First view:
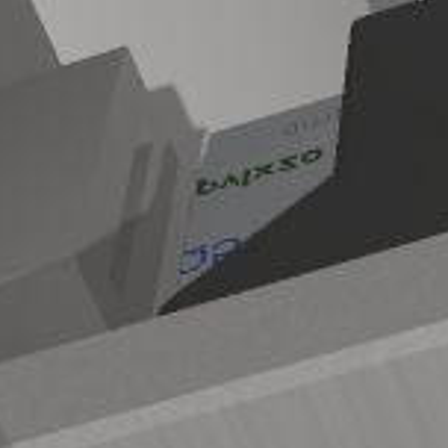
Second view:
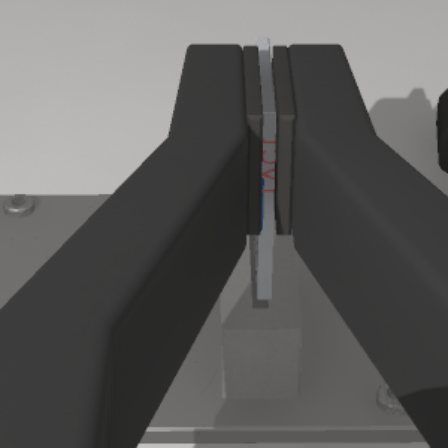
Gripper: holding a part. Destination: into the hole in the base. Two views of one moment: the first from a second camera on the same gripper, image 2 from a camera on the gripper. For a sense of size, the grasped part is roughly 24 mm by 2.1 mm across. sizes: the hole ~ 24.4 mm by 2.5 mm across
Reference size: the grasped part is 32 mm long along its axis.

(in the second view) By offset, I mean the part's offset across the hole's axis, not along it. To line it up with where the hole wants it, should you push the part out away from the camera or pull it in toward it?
Push out

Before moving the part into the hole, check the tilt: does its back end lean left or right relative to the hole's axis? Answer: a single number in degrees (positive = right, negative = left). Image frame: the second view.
0.4

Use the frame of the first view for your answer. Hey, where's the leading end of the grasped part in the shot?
(193, 224)

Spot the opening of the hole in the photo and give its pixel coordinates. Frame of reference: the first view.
(131, 205)

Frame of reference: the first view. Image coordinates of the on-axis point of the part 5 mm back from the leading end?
(254, 206)

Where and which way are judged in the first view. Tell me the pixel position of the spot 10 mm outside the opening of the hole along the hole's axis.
(250, 169)

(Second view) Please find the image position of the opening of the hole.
(257, 260)

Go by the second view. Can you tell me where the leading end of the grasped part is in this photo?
(261, 252)

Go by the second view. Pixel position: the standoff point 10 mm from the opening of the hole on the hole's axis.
(258, 209)

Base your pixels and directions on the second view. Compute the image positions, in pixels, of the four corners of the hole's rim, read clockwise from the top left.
(248, 218), (262, 218), (268, 308), (252, 308)

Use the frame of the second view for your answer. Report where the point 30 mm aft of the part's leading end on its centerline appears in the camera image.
(265, 84)

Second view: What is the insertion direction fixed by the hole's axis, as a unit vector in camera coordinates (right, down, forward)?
[0.01, 0.90, 0.44]

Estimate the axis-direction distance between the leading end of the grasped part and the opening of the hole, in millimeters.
5.5 mm

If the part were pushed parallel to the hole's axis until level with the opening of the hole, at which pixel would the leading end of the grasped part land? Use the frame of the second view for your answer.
(260, 281)

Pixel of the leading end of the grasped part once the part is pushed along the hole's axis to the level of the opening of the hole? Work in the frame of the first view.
(126, 245)
